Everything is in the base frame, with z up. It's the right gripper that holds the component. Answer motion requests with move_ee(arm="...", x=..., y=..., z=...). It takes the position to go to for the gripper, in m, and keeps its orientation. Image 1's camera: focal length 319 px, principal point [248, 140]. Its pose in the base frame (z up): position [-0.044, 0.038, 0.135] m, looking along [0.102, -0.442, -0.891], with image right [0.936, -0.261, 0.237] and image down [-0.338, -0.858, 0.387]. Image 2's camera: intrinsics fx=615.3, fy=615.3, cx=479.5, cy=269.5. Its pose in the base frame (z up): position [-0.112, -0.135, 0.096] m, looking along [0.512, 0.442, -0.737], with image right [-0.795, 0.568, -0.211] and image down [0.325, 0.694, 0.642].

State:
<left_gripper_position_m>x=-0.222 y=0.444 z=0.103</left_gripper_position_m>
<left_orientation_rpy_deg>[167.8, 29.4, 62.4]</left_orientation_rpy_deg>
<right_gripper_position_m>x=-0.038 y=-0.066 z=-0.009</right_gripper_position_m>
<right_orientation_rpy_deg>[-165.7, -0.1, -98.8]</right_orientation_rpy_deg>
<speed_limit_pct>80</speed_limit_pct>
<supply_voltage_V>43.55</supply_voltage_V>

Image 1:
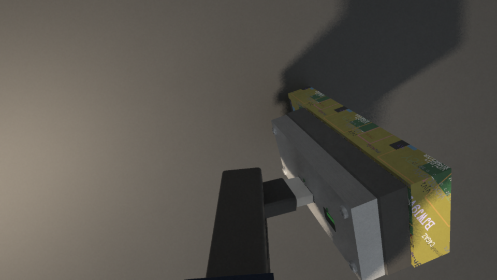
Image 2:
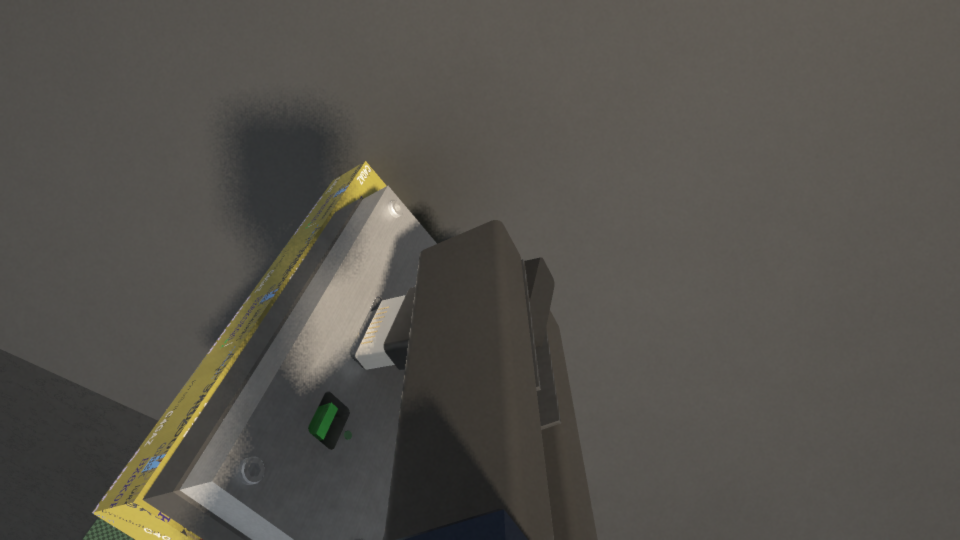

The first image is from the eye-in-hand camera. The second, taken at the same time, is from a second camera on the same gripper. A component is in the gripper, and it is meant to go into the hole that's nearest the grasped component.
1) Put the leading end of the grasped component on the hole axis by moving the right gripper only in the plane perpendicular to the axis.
move_ee(arm="right", x=-0.038, y=-0.066, z=-0.010)
